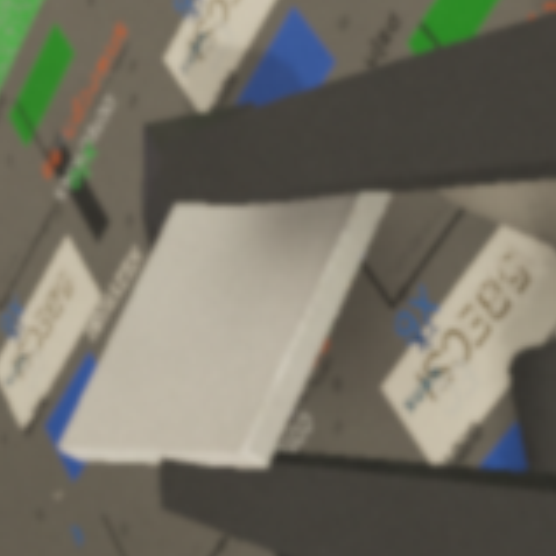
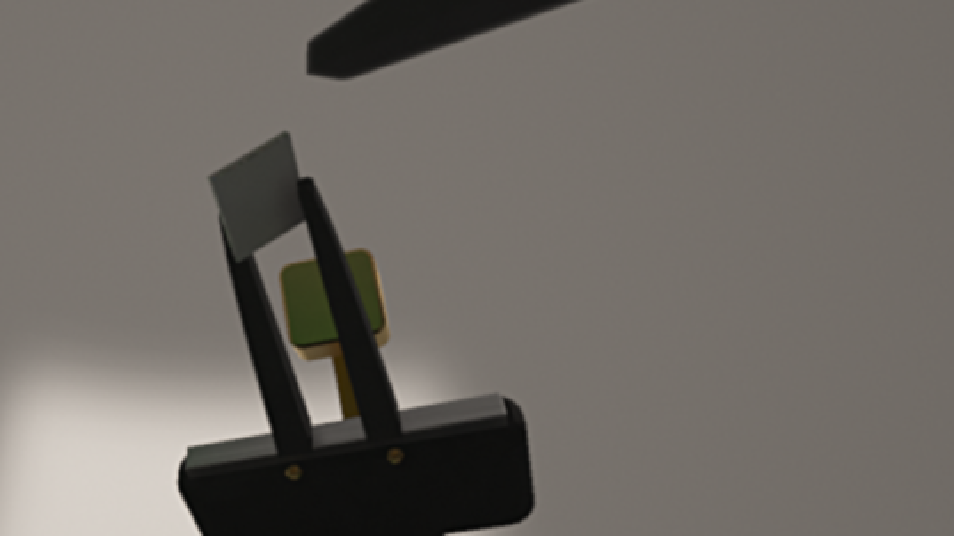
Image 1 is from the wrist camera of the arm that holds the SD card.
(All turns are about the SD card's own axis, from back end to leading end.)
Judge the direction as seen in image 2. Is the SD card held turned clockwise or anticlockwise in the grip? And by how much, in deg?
anticlockwise, 29°
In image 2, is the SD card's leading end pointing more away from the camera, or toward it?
toward
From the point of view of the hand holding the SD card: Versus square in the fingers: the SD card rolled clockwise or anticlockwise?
clockwise
